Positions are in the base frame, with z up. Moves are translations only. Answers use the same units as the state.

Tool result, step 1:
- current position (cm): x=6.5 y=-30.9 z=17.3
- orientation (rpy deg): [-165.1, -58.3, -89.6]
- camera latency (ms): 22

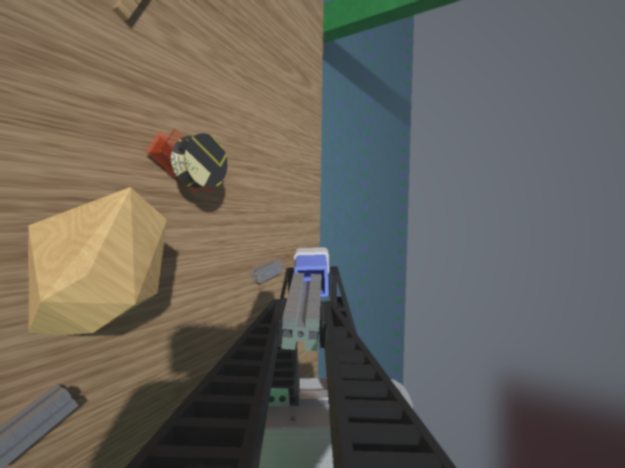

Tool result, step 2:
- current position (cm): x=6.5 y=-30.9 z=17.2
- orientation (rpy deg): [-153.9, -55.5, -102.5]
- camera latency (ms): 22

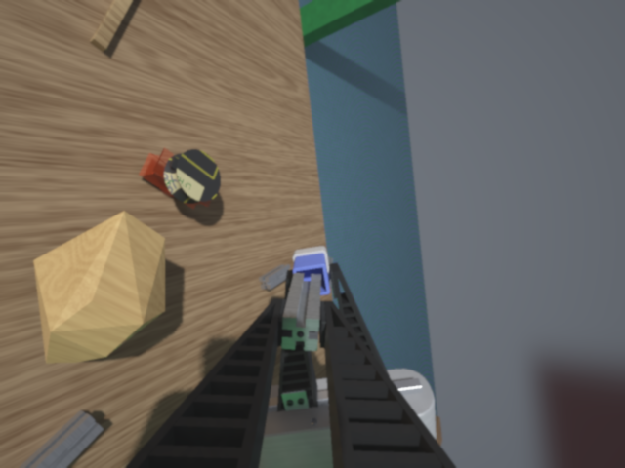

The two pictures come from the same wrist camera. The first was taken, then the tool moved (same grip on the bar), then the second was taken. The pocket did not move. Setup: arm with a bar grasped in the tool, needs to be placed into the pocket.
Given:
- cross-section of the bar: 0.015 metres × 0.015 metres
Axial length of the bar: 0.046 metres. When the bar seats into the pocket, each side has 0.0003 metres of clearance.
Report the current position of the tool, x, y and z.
x=6.5 y=-30.9 z=17.2
